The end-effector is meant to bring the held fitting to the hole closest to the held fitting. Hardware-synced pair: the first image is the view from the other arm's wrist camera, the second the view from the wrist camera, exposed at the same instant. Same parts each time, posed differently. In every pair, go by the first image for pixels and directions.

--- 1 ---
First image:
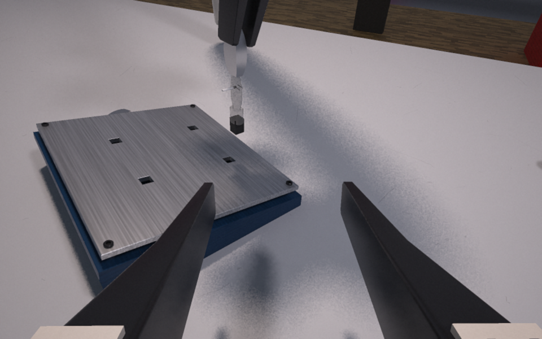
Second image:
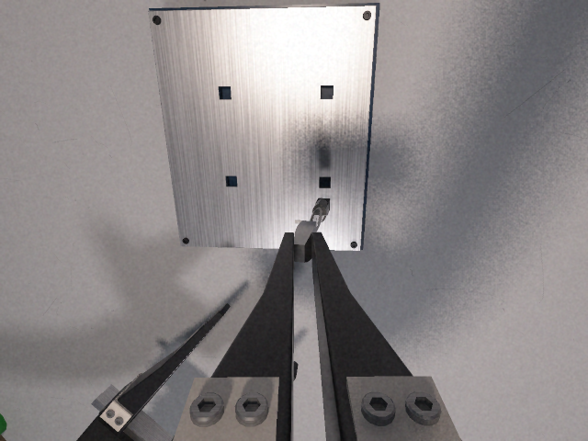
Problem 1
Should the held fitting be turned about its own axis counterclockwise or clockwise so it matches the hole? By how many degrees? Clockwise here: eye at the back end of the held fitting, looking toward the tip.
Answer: 0 degrees

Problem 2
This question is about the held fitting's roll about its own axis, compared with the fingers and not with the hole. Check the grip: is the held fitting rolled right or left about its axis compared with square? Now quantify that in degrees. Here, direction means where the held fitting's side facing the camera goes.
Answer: 0 degrees

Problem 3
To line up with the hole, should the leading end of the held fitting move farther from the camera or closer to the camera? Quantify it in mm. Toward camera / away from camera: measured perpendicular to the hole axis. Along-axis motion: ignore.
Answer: Farther, 6 mm

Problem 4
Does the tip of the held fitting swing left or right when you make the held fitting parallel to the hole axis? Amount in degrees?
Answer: Left, 7 degrees
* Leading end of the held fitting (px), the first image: [237, 131]
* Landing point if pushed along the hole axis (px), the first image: [233, 163]

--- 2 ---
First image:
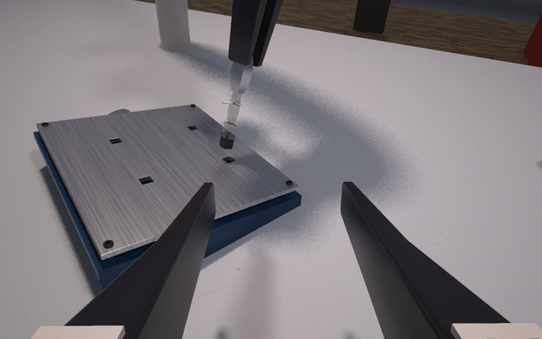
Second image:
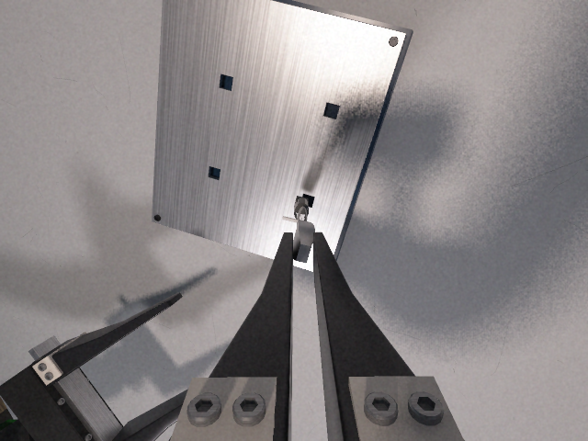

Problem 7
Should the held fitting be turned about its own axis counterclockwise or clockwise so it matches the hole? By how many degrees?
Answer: Counterclockwise, 1 degree

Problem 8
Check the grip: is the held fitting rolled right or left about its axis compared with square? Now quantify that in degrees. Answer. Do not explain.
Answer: Left, 15 degrees

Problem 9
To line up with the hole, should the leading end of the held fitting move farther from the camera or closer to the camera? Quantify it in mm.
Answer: 0 mm

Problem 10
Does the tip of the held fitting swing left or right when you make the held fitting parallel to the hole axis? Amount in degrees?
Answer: Right, 5 degrees
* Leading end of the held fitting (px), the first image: [225, 147]
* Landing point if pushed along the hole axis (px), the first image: [224, 159]

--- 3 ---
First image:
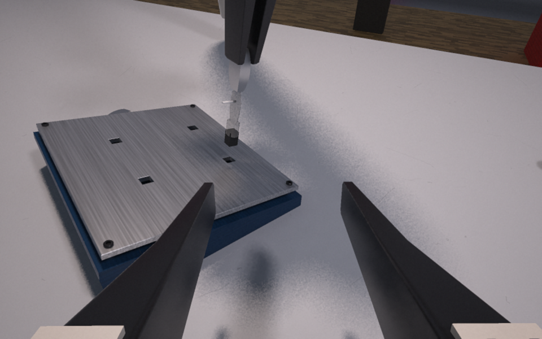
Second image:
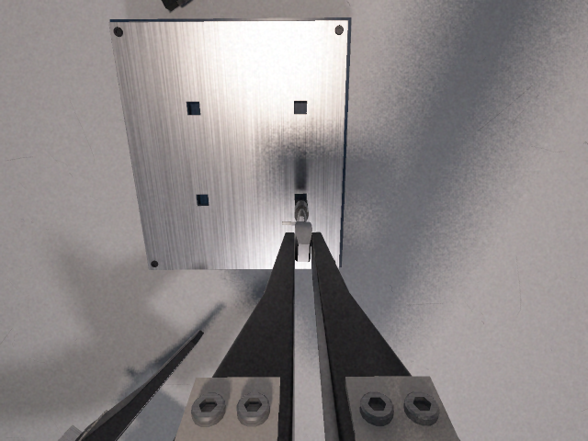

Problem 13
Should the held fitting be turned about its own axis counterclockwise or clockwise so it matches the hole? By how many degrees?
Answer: Counterclockwise, 3 degrees

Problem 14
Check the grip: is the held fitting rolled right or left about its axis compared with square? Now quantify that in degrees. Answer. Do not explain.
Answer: Left, 3 degrees

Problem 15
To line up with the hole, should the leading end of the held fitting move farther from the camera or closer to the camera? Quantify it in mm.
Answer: 0 mm

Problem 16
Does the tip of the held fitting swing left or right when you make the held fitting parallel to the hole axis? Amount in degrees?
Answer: 0 degrees
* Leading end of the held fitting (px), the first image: [230, 144]
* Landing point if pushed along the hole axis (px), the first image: [229, 159]
